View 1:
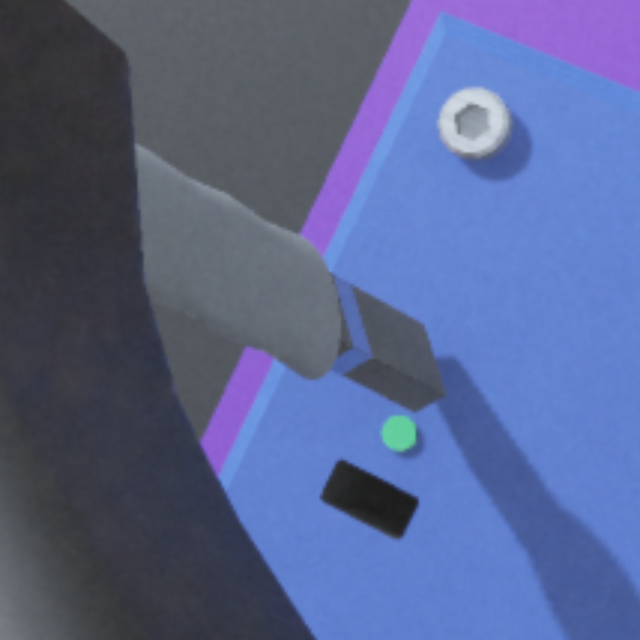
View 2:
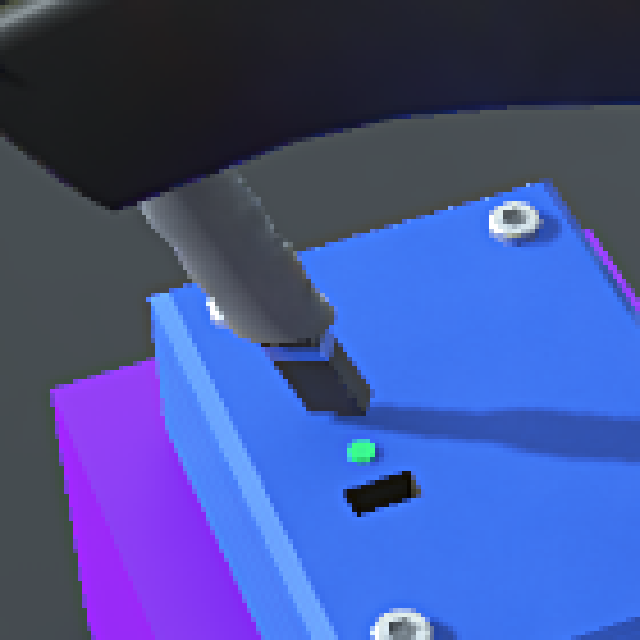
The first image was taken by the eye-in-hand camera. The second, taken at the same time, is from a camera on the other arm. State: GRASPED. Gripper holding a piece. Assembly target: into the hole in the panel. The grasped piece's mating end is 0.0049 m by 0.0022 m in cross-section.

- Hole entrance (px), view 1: (369,499)
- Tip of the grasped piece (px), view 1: (420,368)
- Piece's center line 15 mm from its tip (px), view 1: (258,282)
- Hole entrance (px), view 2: (382,493)
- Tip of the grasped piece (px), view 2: (342,403)
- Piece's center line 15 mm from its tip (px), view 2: (259,288)
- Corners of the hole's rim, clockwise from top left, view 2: (341,490), (410,469), (424,495), (355,517)
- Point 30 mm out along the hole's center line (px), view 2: (370,193)
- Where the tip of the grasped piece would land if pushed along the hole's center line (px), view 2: (343,418)
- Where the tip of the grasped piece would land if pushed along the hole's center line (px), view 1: (429,372)
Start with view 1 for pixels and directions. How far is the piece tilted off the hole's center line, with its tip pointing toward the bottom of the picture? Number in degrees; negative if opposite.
4
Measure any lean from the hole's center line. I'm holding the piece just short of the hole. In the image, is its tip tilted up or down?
Down
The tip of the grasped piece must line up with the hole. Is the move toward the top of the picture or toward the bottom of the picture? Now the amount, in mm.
7.9 mm down
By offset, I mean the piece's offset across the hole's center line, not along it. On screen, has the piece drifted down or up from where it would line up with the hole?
Up
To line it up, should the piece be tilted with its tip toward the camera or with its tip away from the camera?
Tilt it 22° with its tip away from the camera.
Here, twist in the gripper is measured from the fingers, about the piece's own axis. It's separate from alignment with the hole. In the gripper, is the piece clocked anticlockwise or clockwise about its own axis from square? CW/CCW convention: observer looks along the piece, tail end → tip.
Clockwise
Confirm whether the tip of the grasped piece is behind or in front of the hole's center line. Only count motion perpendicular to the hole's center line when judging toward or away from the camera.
In front
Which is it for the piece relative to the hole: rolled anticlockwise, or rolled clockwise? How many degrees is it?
40° clockwise
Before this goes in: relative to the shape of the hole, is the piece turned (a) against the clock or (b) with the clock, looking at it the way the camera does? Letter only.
b
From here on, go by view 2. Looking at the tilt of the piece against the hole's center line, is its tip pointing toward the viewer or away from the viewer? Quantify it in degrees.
6° away
